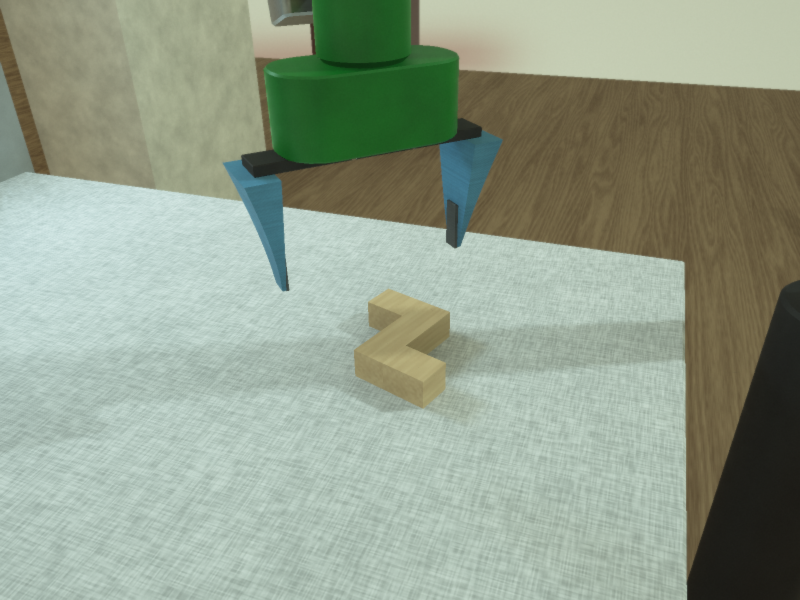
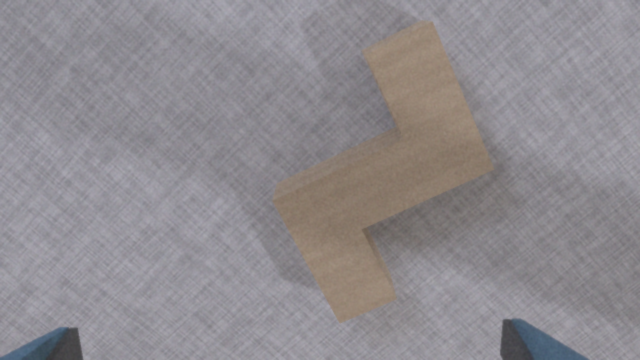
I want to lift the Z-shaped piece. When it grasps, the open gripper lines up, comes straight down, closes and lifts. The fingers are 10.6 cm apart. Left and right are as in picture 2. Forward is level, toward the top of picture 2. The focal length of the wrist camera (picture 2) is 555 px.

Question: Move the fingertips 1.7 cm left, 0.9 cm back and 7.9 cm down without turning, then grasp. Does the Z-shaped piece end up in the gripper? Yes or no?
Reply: Yes
